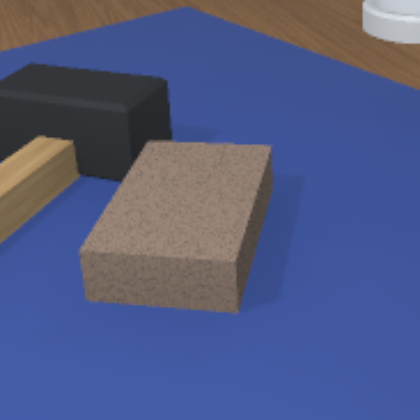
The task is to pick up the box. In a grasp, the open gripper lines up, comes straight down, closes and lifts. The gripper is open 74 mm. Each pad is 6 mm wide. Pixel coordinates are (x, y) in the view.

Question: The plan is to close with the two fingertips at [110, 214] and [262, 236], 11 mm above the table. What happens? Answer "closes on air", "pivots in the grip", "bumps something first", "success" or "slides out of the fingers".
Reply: success
